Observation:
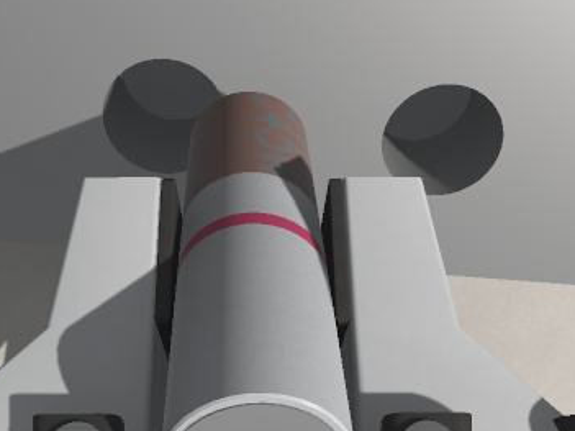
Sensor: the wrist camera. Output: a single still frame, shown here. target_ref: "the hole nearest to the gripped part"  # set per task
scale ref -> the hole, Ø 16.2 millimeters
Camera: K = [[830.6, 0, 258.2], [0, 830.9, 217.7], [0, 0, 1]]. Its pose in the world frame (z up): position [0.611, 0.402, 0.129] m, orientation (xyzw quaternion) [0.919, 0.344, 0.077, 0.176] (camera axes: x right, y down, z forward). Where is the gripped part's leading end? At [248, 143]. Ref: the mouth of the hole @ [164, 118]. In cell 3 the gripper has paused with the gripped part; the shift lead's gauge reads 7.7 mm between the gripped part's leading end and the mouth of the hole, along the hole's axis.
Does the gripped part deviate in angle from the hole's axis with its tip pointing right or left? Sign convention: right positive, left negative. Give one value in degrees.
-1
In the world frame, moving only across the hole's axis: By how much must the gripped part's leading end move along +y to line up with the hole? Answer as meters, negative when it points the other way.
-0.0071
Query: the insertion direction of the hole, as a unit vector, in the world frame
[-0.08, 0.11, -0.99]
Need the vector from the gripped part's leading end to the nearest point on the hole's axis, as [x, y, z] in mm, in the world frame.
[-8.3, -7.1, -0.1]
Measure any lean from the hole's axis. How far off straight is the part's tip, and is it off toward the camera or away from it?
3°, toward the camera
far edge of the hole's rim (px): [159, 172]
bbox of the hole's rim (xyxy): [103, 58, 226, 173]
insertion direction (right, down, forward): [-0.01, -0.49, 0.87]
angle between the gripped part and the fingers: 31°
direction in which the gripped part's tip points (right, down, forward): [-0.02, -0.55, 0.84]
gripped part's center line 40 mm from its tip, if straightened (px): [246, 349]
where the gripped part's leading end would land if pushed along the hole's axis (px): [248, 119]
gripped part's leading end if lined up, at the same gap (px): [158, 142]
